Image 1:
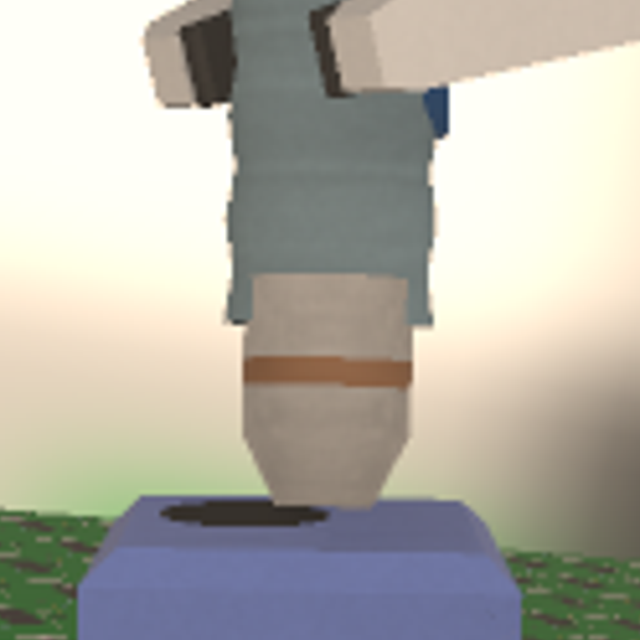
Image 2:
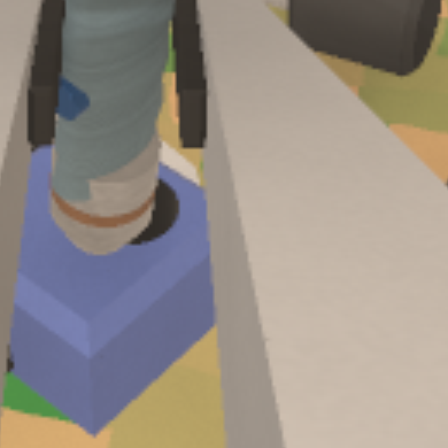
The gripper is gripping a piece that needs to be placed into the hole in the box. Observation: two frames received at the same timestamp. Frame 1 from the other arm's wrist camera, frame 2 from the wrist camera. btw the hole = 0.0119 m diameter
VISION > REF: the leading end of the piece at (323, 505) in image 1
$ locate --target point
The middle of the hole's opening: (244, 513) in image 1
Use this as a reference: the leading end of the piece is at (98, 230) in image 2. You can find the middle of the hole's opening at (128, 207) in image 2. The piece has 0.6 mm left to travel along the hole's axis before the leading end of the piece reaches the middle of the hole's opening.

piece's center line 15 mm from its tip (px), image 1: (329, 287)
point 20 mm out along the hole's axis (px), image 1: (248, 219)
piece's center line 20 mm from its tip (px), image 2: (110, 112)
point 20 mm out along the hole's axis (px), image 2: (125, 77)
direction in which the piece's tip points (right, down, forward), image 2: [-0.07, 0.73, 0.68]
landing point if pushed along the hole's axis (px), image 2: (98, 234)
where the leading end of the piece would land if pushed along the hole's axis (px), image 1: (323, 514)

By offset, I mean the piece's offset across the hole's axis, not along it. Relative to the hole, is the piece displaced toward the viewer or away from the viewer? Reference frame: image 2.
Toward the viewer

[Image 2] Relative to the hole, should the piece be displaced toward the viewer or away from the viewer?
Away from the viewer

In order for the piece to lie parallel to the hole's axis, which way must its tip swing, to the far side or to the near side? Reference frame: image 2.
near side

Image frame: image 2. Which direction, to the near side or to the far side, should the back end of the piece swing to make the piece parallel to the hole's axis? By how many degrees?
6 deg to the far side

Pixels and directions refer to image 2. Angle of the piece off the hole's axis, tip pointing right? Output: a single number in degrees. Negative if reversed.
-5

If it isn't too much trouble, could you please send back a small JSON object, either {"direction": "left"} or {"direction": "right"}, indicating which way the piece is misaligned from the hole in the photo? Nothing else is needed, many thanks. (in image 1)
{"direction": "right"}
